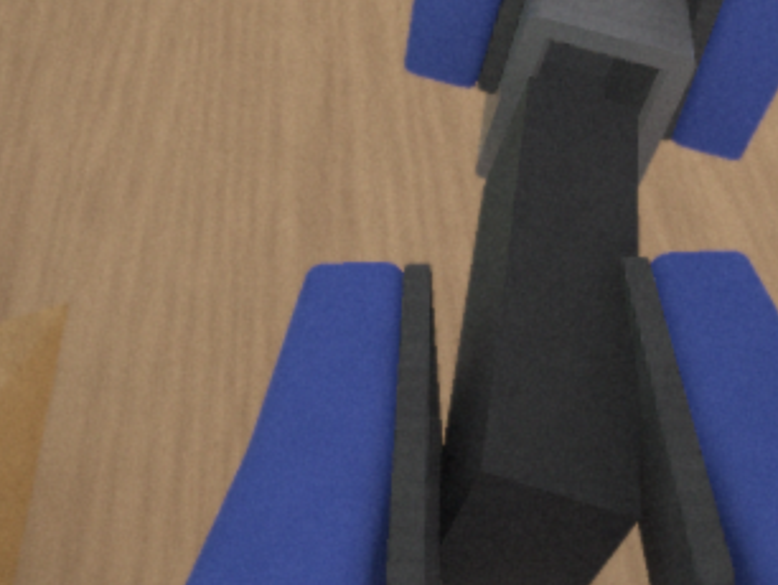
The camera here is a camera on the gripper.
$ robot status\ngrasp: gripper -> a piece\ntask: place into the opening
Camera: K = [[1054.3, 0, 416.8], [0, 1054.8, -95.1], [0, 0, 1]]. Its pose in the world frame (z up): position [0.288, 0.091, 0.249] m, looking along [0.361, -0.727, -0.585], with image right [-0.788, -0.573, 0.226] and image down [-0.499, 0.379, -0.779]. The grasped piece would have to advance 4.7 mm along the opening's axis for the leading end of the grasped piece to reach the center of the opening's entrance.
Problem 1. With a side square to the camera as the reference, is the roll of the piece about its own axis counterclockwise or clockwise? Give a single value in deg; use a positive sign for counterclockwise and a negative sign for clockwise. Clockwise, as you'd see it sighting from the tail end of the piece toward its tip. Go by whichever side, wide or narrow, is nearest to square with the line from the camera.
-14
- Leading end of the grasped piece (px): (557, 149)
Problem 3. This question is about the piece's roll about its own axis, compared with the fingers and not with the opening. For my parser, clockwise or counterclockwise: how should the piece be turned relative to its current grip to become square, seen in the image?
counterclockwise
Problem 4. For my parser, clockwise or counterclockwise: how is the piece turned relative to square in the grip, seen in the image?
clockwise
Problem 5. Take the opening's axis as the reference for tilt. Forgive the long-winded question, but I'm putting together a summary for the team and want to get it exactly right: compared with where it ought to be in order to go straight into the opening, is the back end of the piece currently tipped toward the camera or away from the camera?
Away
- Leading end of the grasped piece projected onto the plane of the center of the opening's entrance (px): (558, 120)
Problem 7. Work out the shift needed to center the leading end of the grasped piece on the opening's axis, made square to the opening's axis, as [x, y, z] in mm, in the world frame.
[-2.0, -1.1, 0.8]
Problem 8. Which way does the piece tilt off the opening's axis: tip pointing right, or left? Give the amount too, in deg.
Right, 2°
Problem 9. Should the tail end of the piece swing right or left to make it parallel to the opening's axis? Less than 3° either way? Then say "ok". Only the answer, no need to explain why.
ok
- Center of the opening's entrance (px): (579, 121)
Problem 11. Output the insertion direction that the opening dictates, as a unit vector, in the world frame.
[0.44, -0.89, -0.07]
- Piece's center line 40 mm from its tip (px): (526, 518)
